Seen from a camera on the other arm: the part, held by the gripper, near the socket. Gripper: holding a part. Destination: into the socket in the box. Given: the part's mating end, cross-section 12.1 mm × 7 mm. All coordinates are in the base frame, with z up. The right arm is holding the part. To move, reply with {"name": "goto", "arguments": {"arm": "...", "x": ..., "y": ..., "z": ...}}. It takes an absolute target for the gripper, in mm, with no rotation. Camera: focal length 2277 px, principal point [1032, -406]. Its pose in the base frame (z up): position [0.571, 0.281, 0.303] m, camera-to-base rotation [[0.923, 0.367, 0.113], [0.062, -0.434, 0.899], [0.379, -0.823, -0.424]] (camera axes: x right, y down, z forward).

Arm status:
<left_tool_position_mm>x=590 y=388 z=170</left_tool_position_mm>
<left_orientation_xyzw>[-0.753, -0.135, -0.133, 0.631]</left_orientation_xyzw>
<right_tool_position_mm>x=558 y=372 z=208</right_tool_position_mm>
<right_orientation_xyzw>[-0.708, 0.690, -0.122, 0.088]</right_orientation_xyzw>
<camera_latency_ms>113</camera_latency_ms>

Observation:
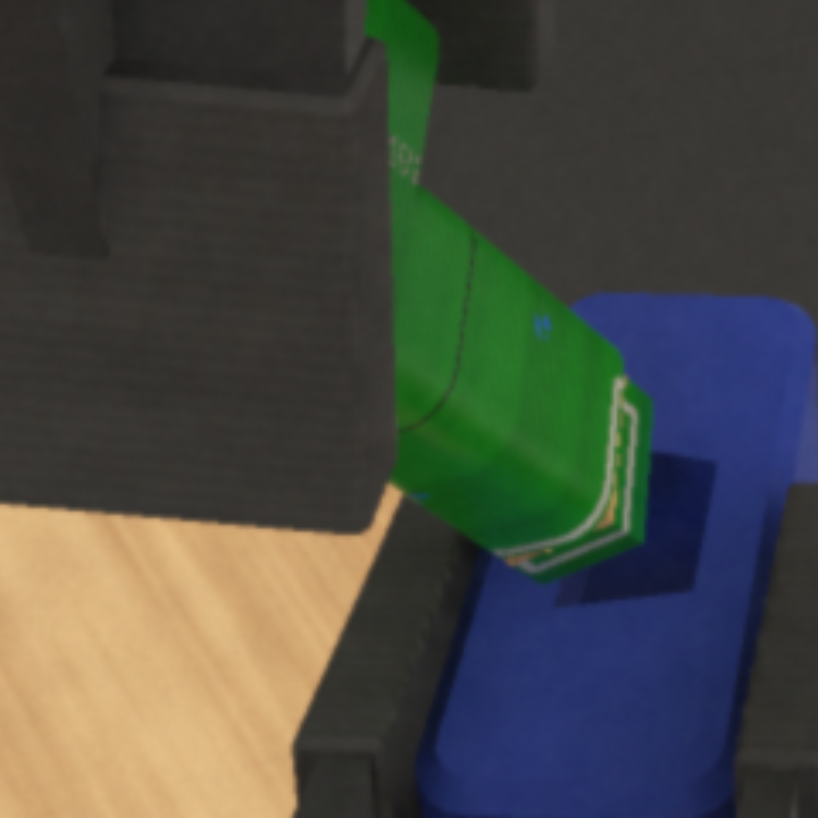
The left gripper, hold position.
{"name": "goto", "arguments": {"arm": "left", "x": 590, "y": 388, "z": 170}}
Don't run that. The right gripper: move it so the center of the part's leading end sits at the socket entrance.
{"name": "goto", "arguments": {"arm": "right", "x": 561, "y": 372, "z": 206}}
